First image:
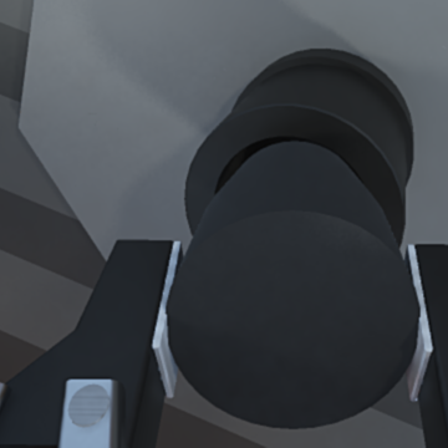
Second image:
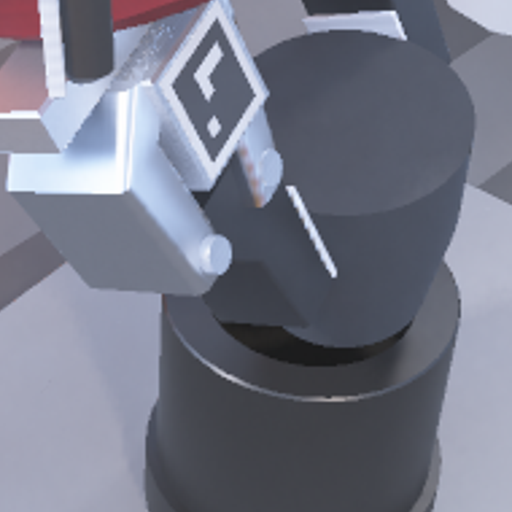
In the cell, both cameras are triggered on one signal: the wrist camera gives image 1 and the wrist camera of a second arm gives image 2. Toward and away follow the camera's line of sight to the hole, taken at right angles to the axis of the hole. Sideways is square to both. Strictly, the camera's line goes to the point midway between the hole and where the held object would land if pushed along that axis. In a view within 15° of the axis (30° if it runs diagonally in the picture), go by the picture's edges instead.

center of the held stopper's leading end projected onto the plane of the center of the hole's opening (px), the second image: (338, 308)
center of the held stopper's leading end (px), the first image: (294, 202)
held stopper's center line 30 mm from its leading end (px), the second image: (344, 148)
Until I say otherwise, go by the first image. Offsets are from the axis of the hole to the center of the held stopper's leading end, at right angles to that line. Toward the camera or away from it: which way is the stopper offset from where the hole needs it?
Toward
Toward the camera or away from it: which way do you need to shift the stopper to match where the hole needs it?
Away
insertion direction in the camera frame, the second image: [-0.02, 0.75, 0.66]
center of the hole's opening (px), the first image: (290, 212)
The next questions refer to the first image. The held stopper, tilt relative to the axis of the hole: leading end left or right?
left
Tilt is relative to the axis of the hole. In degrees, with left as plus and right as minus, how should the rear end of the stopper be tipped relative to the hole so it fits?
+10.2°
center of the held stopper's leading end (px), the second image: (342, 279)
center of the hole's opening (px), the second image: (311, 289)
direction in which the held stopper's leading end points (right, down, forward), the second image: [0.08, 0.64, 0.77]
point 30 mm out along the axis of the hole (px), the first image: (255, 297)
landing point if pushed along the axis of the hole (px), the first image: (300, 189)
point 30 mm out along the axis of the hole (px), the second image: (328, 141)
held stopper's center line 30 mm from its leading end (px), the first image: (293, 298)
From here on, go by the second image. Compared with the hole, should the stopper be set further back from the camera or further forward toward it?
Further back
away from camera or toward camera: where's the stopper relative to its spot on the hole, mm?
toward camera, 3.5 mm
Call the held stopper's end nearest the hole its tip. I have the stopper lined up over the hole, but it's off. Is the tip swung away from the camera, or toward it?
Away from the camera.
